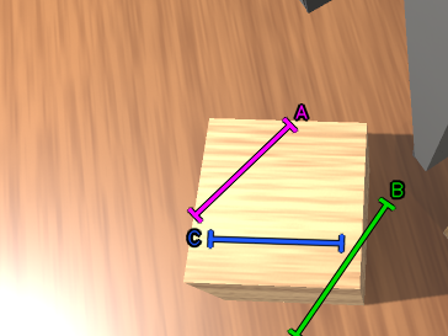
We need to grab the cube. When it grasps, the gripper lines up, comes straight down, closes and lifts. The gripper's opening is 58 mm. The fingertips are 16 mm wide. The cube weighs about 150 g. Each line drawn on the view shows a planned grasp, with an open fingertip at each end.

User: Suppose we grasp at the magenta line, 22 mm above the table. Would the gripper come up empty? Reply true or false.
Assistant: true
